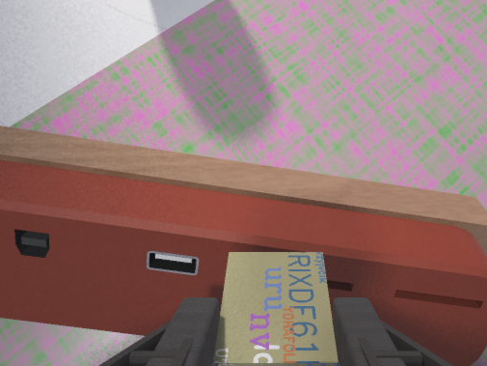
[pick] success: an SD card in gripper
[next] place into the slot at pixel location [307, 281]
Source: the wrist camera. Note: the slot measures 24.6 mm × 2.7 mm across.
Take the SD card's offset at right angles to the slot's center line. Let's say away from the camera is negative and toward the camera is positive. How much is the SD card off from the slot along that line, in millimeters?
+11 mm
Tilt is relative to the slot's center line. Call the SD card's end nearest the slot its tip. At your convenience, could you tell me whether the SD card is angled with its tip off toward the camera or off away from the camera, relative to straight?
Toward
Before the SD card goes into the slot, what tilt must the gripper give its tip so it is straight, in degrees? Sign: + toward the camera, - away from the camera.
-3°
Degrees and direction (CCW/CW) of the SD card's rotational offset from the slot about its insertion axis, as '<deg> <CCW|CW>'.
9 CCW
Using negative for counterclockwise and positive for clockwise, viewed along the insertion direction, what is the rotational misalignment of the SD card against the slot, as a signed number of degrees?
-9°
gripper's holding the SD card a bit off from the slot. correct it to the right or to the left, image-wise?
to the right
